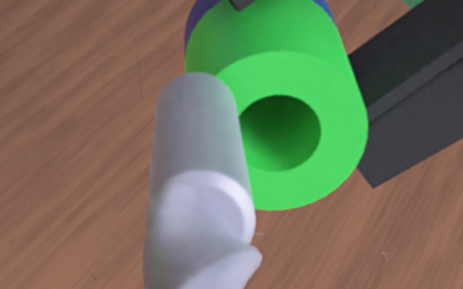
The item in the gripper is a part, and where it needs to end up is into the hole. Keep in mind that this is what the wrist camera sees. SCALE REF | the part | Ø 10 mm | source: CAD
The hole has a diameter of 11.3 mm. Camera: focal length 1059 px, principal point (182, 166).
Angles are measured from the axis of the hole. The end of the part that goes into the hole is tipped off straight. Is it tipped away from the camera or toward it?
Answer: away
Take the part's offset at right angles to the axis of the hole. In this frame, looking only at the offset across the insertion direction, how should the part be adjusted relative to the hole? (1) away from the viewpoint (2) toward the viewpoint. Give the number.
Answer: 1
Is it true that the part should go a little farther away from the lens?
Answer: Yes
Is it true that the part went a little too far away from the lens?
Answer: No
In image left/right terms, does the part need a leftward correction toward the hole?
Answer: No
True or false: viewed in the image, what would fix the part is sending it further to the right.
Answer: True
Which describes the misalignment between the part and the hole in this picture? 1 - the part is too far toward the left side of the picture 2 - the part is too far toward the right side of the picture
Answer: 1
